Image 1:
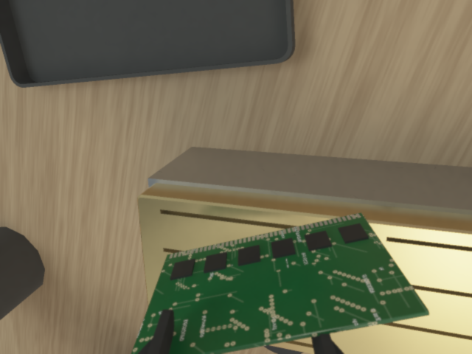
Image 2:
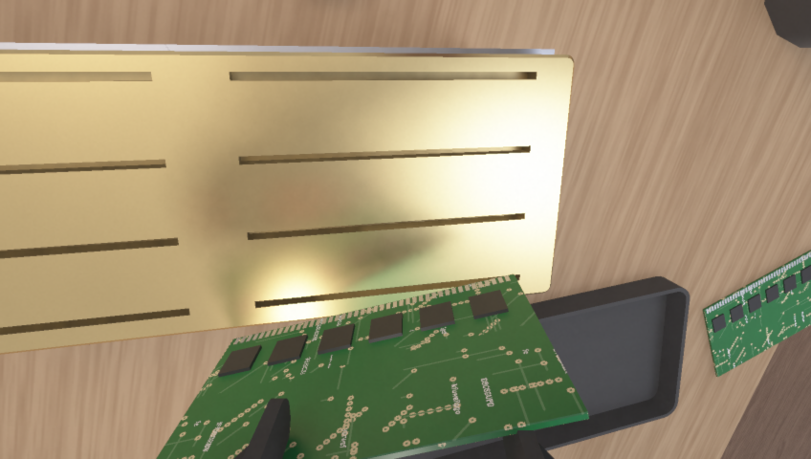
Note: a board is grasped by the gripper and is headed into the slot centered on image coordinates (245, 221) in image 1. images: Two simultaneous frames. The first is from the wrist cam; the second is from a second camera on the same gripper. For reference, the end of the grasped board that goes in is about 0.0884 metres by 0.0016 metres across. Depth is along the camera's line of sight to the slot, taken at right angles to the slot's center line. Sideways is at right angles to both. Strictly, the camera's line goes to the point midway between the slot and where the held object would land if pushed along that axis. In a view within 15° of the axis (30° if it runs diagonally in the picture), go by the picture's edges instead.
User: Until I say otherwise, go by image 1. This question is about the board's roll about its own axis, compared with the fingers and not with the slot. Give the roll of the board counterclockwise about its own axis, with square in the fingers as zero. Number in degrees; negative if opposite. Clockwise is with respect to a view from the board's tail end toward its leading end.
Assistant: +14

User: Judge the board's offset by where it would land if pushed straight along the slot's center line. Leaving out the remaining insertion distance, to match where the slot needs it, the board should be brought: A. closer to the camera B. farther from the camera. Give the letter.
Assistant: B

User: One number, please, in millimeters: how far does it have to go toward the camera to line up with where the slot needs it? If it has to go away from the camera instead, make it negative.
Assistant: -4 mm

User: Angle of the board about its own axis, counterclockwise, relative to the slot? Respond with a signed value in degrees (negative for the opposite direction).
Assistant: +14

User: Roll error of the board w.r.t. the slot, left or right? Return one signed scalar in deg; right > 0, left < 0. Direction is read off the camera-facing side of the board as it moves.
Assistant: -14

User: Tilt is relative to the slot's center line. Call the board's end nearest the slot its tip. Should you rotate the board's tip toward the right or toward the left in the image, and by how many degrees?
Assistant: Toward the right, 13°

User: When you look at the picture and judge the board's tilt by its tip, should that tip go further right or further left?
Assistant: The tip should go further right.
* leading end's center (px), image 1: [262, 235]
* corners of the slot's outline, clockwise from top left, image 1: [162, 209], [338, 230], [338, 235], [163, 213]
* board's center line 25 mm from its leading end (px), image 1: [265, 269]
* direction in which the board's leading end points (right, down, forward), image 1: [0.02, -0.33, 0.94]
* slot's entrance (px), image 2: [395, 290]
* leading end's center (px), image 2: [370, 309]
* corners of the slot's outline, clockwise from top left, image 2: [259, 300], [516, 274], [515, 280], [260, 307]
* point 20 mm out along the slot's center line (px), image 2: [410, 319]
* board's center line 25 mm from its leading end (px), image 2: [364, 355]
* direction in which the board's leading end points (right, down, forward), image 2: [0.00, -0.32, 0.95]
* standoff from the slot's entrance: 11 mm
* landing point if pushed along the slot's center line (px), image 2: [365, 293]
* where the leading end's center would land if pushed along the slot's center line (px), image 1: [266, 224]
